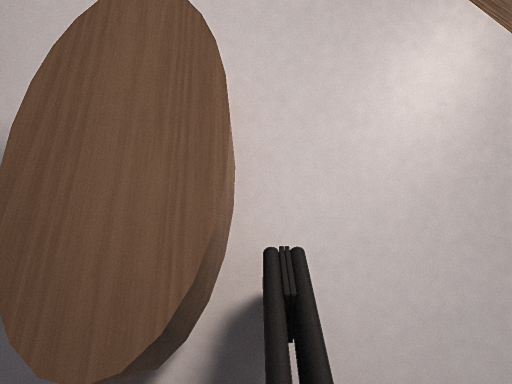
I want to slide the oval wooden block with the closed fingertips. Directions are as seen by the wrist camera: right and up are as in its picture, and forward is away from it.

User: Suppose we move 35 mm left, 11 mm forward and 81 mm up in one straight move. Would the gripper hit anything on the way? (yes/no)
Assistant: yes
